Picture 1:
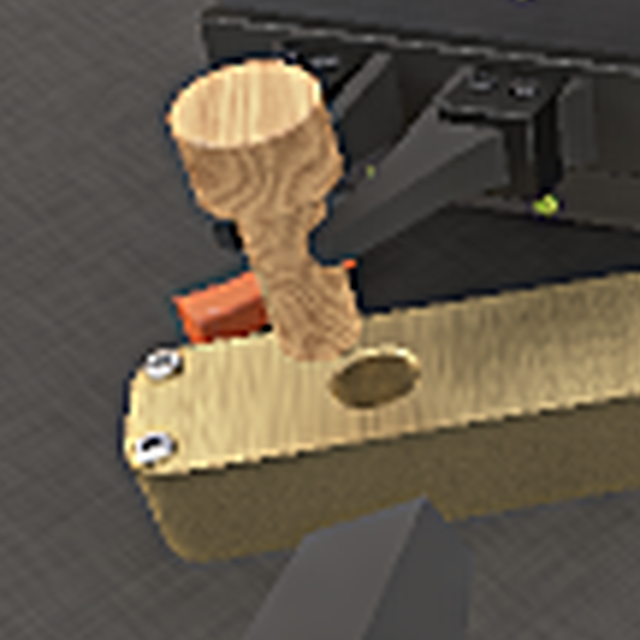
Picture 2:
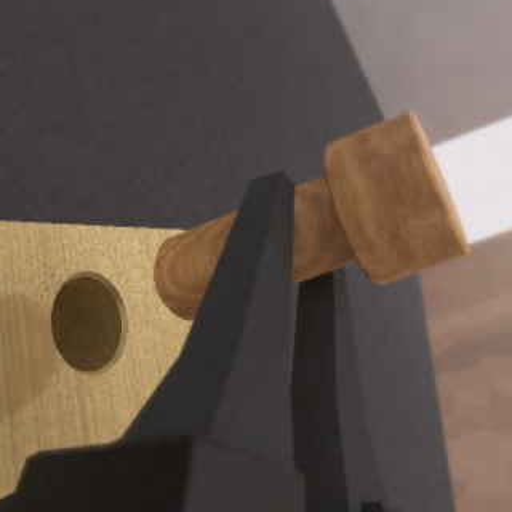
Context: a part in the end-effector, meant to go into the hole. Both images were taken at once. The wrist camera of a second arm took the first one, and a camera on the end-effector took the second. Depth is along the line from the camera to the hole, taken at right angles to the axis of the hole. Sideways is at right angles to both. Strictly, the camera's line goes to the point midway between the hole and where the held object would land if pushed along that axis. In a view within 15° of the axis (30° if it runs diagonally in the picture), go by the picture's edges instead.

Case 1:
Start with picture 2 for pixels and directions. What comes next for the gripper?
Shift the part 1.4 mm toward the bottom of the picture and 6.4 mm toward the viewer. Then slide it straight in.
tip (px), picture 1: (323, 342)
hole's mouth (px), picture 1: (375, 377)
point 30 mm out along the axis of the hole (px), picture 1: (331, 235)
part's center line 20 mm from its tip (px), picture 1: (291, 245)
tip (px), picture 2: (173, 281)
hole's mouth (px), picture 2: (92, 321)
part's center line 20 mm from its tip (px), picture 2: (281, 240)
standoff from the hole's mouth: 10.9 mm
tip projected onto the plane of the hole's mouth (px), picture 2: (117, 302)
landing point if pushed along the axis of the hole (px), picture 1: (339, 392)
